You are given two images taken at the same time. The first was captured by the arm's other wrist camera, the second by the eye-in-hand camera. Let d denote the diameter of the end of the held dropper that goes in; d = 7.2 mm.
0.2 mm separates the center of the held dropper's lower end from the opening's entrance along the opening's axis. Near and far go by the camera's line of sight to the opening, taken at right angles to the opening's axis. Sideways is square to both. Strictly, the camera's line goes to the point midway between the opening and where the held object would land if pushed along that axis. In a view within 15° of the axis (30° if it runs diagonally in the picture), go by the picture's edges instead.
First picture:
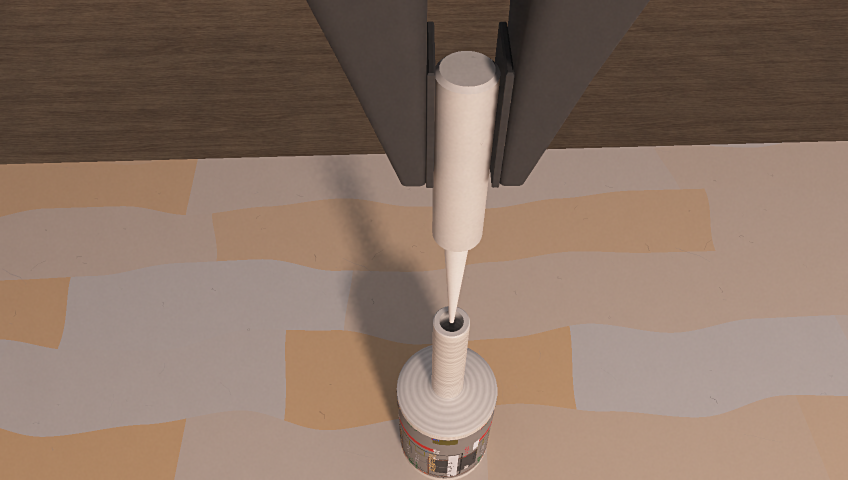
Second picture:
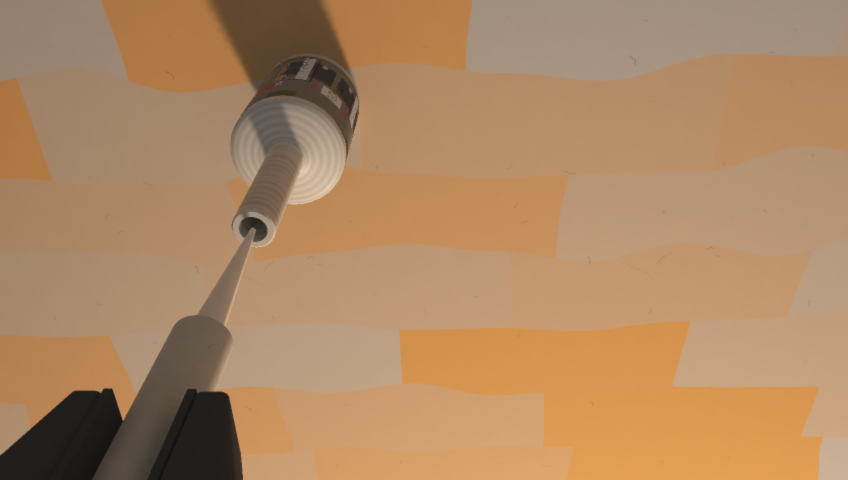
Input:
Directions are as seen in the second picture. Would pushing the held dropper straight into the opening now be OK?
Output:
Yes. It's lined up and straight, so push it straight in.
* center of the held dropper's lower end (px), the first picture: [451, 321]
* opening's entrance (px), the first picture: [451, 321]
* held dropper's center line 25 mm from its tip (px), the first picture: [454, 276]
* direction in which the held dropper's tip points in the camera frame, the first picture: [0.00, 0.60, 0.80]
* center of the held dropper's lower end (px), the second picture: [253, 229]
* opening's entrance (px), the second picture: [253, 229]
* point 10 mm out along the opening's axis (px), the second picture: [244, 249]
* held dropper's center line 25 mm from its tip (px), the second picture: [228, 283]
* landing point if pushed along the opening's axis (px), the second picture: [253, 229]
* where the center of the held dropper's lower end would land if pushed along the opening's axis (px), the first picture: [451, 321]
